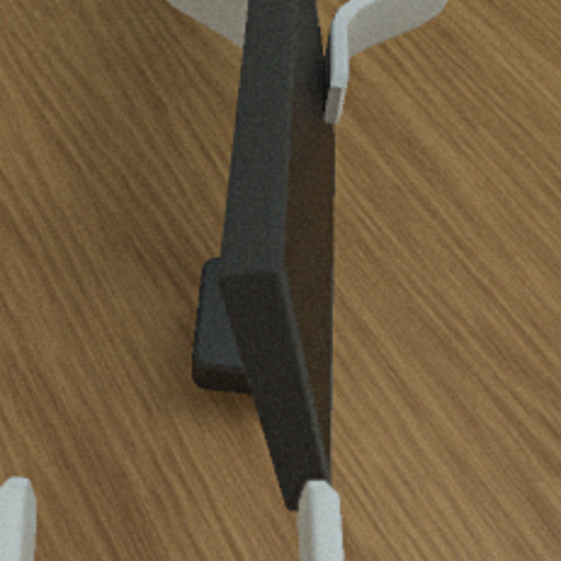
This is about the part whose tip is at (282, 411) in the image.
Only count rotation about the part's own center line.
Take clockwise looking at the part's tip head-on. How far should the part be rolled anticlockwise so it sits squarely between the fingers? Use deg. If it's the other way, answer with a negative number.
-17

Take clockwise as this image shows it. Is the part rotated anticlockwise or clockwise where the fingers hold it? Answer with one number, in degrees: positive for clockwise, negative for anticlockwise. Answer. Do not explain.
-17

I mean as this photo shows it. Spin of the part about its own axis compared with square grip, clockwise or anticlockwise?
anticlockwise
